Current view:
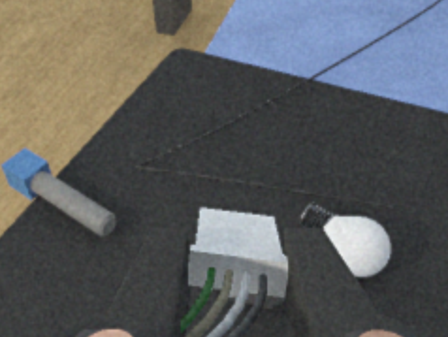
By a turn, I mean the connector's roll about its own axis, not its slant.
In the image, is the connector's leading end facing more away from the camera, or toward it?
Away
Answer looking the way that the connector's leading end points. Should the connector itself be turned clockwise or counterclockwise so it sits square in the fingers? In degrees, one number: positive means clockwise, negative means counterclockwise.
-8
